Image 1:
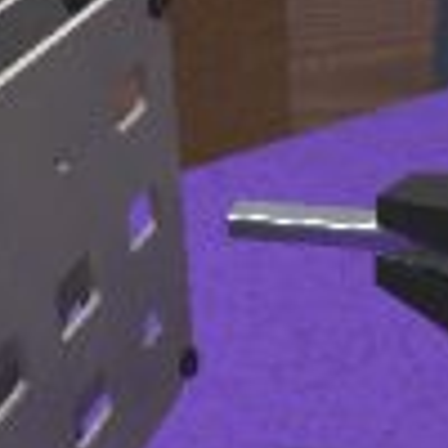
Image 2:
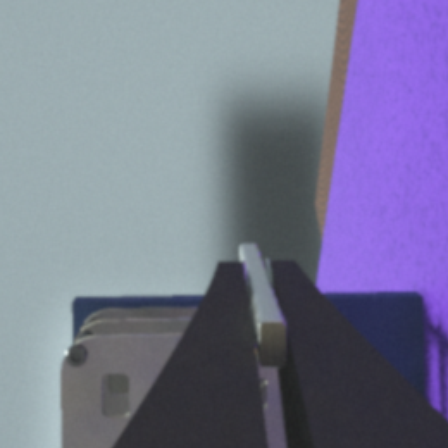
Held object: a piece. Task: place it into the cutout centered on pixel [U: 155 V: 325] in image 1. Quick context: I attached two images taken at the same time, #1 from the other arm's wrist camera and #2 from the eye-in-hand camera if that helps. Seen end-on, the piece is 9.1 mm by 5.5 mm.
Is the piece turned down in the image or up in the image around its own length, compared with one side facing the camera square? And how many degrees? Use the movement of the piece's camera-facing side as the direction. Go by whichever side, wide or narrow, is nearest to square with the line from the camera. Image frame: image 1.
Can't tell exactly from this view: probably between 13 degrees up and 35 degrees down. I'd look again from closer, or from another side.
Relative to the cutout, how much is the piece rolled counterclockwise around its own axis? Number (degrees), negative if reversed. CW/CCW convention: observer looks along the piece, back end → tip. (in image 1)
0
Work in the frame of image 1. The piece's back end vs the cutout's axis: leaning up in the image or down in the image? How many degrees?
0 degrees
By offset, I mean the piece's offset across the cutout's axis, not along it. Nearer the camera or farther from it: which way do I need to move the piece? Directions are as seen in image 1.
Nearer the camera.
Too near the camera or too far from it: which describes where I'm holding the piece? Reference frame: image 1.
Too far from it.
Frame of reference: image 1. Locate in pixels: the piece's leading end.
[234, 218]
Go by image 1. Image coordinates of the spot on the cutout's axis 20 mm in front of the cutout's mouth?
[253, 337]
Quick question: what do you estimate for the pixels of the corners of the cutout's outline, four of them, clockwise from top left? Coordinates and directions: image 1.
[163, 299], [165, 327], [147, 352], [144, 324]
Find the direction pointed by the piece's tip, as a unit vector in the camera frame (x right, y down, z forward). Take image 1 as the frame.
[-0.92, -0.17, 0.36]
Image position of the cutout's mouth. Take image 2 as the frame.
[257, 393]
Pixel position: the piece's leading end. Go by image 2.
[248, 258]
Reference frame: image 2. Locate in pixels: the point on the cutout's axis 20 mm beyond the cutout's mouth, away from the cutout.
[262, 422]
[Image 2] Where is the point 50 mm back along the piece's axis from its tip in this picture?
[260, 301]
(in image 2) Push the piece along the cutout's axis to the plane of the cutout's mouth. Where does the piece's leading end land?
[248, 257]
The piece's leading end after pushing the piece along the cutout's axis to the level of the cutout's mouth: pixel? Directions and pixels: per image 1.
[227, 218]
